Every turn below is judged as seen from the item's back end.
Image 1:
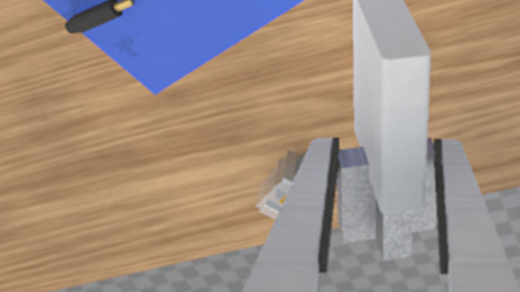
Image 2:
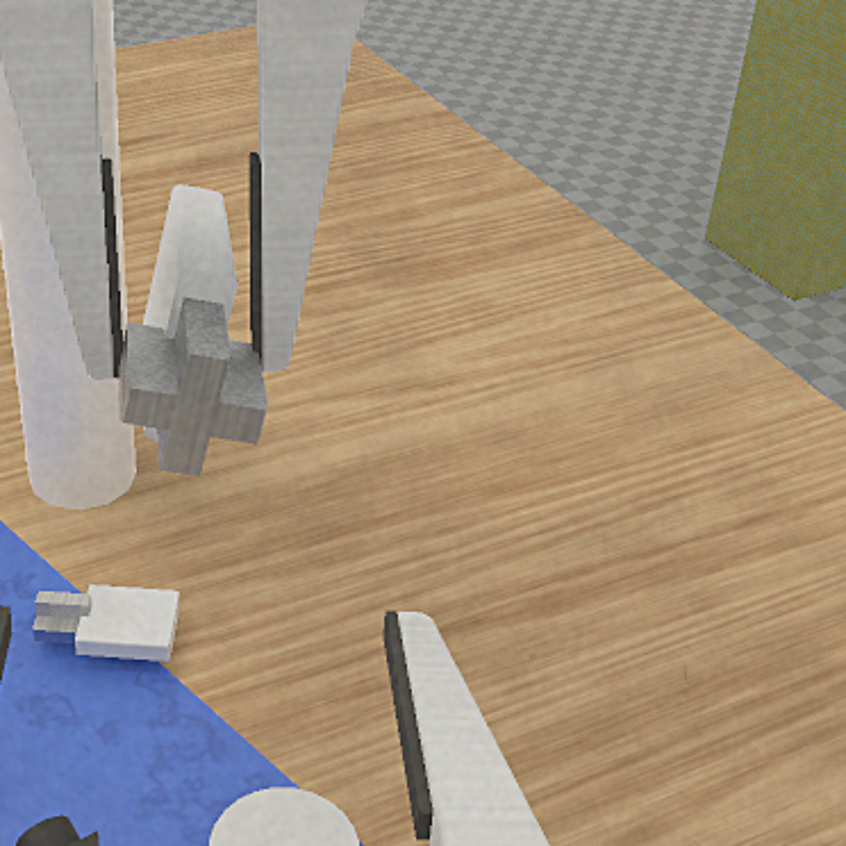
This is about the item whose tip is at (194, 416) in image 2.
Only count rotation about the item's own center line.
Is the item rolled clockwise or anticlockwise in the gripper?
anticlockwise
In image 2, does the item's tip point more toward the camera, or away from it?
toward
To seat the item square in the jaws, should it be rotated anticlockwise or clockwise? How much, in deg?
14 degrees clockwise
